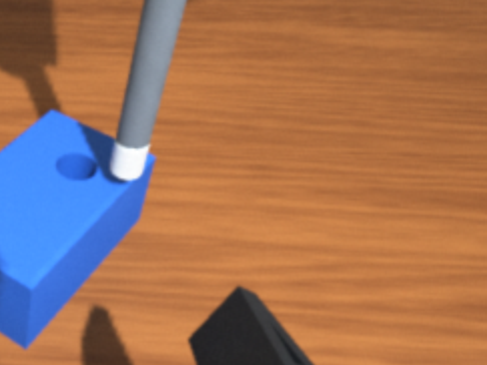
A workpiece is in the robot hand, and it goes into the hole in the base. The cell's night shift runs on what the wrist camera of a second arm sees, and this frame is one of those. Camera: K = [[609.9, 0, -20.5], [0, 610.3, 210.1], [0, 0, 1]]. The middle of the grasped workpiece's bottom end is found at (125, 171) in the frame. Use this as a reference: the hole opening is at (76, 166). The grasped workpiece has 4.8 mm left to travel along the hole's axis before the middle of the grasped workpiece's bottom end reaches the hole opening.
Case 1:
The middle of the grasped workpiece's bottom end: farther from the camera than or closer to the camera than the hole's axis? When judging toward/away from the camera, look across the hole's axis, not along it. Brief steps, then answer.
Lower end at (125, 171), hole at (76, 166)
Gap along the axis ≈ 4.8 mm
Pushed straight in, it lands at (122, 184)
Its miss has a component of 9.5 px closer to the camera
Scale that way ≈ 2.3 px/mm
Offset = 9.5 / 2.3 = 4.1 mm
Answer: Closer

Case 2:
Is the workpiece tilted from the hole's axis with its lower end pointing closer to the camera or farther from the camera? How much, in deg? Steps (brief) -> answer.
Lower end at (125, 171)
30 mm back along its center line: (146, 78)
If it were straight, that would be at (146, 77)
The difference has a component of 0.4 px closer to the camera
At about 2.25 px/mm, that's 0.4 / 2.25 = 0.2 mm
Its top leans asin(0.2 / 30) = 0° that way
Answer: 0 degrees

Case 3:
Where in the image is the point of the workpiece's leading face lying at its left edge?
(113, 169)

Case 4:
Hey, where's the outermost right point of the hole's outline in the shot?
(97, 170)

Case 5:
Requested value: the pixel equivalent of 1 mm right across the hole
3.5

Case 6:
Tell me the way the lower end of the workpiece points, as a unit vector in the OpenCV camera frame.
[0.00, 0.70, 0.71]
